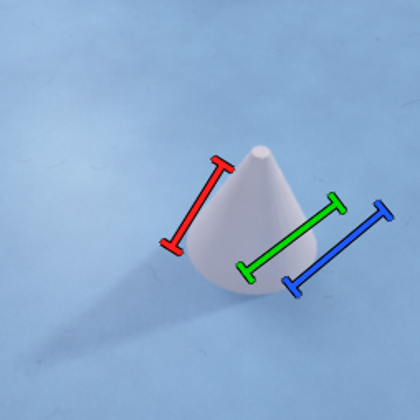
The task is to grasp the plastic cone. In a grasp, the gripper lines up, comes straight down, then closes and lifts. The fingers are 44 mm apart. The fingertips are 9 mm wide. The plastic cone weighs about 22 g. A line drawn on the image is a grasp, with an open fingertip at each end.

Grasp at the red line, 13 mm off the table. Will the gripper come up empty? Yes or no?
Yes
